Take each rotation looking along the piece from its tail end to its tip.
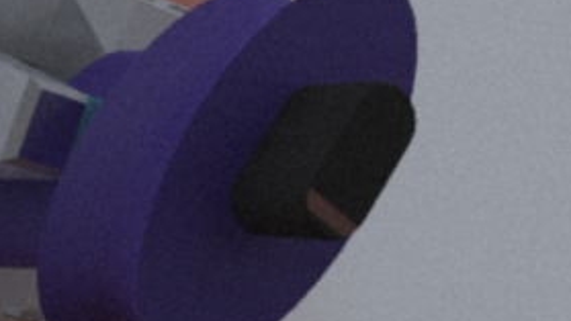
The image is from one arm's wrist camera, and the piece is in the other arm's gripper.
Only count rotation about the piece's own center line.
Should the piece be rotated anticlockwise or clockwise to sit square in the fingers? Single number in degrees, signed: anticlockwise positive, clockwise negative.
-19

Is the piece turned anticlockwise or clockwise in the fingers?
Anticlockwise
